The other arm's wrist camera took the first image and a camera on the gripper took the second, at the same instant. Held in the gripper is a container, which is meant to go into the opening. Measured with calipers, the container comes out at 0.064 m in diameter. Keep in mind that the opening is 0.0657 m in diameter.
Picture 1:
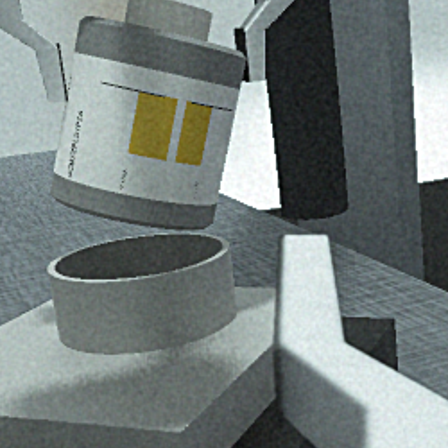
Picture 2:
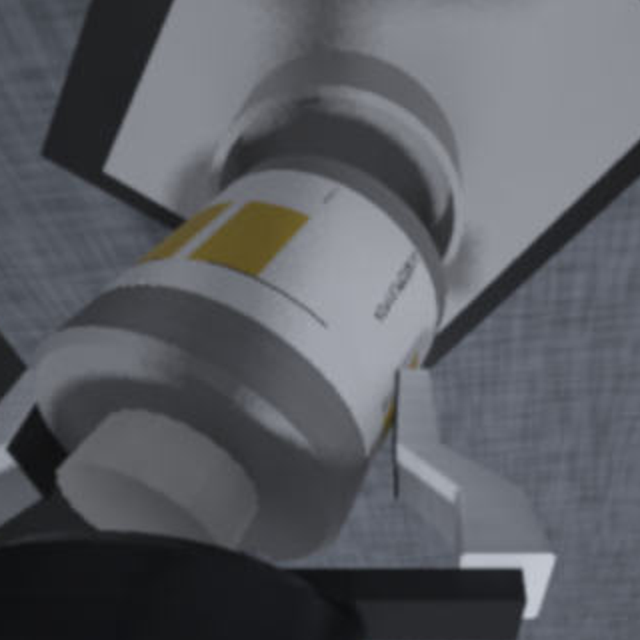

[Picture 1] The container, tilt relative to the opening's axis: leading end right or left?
left

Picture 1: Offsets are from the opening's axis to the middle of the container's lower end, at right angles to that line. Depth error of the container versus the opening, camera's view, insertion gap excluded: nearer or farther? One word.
farther

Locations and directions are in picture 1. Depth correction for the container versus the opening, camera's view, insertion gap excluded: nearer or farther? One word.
nearer

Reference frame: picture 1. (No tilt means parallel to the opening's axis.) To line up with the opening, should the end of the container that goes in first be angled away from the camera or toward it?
away

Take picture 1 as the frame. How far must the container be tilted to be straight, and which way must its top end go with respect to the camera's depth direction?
1.6 degrees, top end toward the camera
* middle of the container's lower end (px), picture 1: (132, 211)
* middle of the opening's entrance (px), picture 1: (140, 254)
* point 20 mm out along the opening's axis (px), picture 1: (133, 205)
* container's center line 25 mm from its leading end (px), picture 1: (144, 149)
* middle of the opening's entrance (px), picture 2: (338, 219)
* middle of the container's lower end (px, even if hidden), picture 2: (334, 269)
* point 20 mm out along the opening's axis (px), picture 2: (330, 258)
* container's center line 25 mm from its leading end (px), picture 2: (291, 326)
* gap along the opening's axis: 17 mm
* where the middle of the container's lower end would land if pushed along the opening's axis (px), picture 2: (340, 237)
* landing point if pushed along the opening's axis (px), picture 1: (138, 251)
